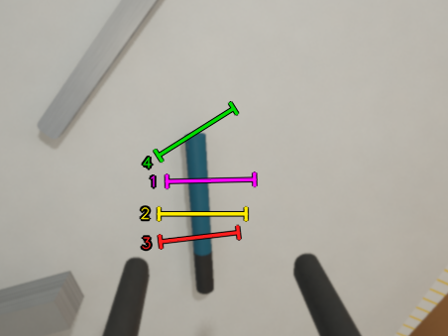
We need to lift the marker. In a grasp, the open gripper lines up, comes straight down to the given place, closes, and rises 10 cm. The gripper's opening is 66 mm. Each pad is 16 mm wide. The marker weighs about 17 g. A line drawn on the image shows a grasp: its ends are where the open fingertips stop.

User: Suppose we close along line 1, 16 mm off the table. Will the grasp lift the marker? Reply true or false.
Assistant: false
